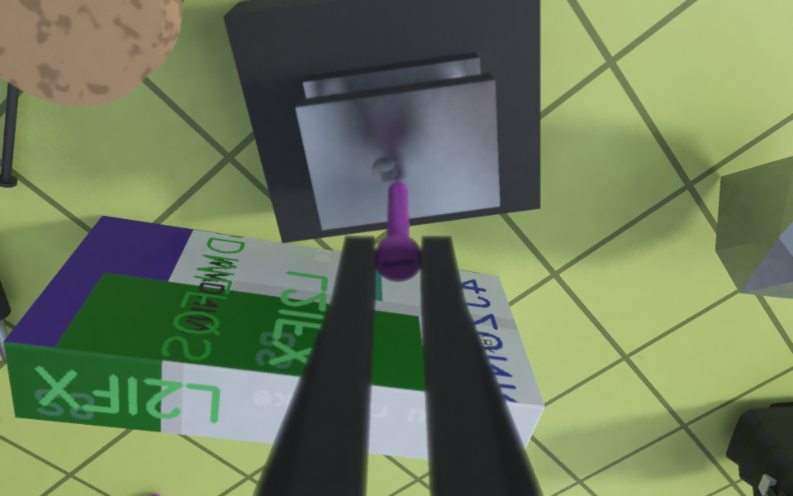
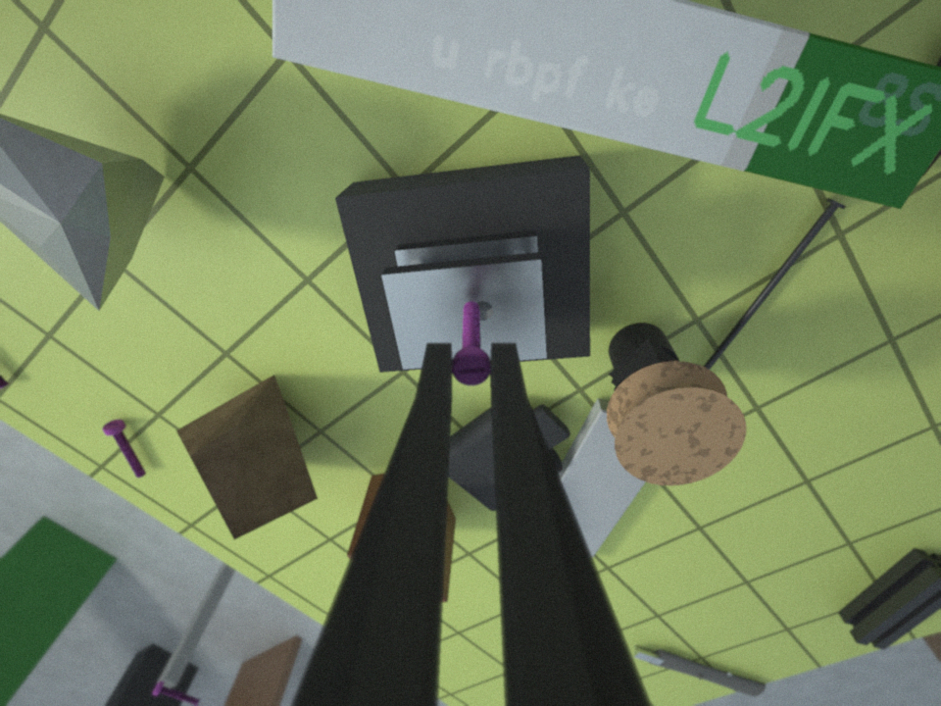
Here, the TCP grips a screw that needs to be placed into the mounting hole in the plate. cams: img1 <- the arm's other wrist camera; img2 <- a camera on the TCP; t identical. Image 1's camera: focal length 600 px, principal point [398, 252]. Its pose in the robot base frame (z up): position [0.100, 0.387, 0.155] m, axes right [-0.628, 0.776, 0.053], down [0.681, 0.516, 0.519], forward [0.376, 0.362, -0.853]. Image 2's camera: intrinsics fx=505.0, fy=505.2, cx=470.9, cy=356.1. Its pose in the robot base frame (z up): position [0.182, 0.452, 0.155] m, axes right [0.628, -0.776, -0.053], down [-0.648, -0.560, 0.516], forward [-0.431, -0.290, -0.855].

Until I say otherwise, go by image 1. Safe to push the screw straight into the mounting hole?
No. Swing the screw's back end 3° right, pivoting on its tip. Move the screw 2 mm left and 3 mm toward the camera. Then push it straight in.
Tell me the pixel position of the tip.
[398, 189]
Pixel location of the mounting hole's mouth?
[384, 169]
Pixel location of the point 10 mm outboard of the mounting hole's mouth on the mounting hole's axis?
[386, 191]
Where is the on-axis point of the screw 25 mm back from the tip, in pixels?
[398, 255]
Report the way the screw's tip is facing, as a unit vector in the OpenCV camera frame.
[0.00, -0.52, 0.86]
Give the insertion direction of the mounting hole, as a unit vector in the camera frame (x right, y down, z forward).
[-0.05, -0.52, 0.85]
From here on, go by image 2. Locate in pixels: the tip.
[471, 308]
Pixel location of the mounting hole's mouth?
[482, 311]
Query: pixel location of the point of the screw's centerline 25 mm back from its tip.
[471, 363]
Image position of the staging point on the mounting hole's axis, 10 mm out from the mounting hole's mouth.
[480, 330]
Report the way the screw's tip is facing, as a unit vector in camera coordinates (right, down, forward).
[0.00, -0.52, 0.86]
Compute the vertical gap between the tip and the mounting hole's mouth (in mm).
4 mm
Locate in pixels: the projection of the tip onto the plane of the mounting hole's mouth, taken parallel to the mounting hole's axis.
[472, 301]
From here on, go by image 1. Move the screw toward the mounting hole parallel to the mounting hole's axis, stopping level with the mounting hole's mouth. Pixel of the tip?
[397, 181]
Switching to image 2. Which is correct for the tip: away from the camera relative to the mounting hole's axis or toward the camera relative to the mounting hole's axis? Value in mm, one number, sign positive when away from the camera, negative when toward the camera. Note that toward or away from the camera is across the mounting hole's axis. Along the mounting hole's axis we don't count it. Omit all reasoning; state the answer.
-2
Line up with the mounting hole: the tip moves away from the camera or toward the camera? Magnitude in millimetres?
away, 2 mm
